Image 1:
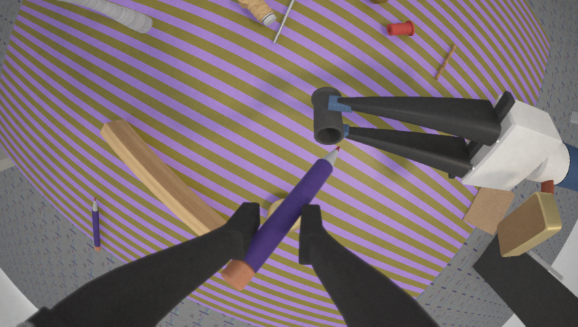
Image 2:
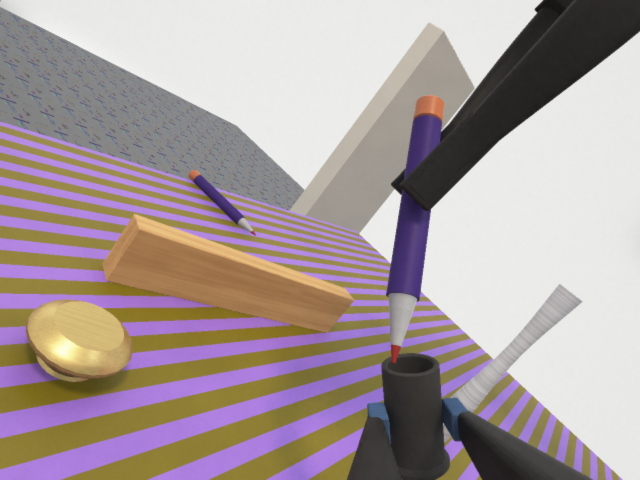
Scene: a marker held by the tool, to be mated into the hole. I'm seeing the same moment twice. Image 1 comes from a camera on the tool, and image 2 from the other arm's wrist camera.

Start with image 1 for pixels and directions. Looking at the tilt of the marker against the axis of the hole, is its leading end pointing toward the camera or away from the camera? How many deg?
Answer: away, 21°
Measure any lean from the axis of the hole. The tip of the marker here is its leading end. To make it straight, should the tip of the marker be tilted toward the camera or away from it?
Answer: The tip should be tilted 21° toward the camera.
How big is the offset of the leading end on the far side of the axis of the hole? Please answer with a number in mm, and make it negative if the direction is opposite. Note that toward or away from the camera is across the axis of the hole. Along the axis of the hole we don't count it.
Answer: 6.9
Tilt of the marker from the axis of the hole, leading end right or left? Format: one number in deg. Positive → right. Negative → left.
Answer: 26
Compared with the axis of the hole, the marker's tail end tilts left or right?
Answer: left
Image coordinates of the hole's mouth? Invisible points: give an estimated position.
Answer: (329, 136)
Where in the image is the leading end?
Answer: (339, 146)
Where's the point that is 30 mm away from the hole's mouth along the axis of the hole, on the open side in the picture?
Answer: (331, 179)
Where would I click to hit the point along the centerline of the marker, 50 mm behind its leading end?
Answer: (298, 199)
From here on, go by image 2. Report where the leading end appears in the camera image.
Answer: (393, 363)
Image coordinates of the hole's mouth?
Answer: (409, 363)
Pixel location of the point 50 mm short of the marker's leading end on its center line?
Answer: (413, 221)
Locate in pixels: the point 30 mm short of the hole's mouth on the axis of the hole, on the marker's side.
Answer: (403, 274)
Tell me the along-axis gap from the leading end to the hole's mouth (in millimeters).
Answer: 3.4 mm
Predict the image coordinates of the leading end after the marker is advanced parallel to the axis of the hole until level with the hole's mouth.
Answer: (394, 373)
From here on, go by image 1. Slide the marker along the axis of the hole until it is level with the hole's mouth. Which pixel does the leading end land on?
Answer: (338, 142)
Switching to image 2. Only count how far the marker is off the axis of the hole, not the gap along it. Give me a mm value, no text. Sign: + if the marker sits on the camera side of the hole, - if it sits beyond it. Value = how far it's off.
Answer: 7.4
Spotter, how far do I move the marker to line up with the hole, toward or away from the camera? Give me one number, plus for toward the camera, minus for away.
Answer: -7.4 mm
